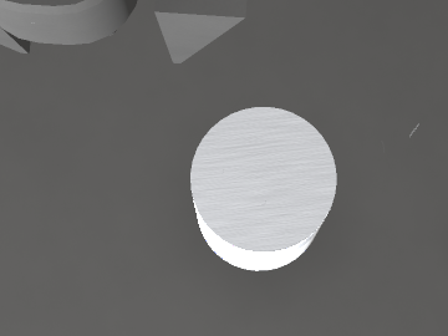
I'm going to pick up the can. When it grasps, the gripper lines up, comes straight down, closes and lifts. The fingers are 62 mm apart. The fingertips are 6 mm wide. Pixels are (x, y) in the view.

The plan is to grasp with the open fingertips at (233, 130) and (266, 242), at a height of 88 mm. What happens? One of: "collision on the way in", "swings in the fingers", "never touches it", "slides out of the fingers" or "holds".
collision on the way in
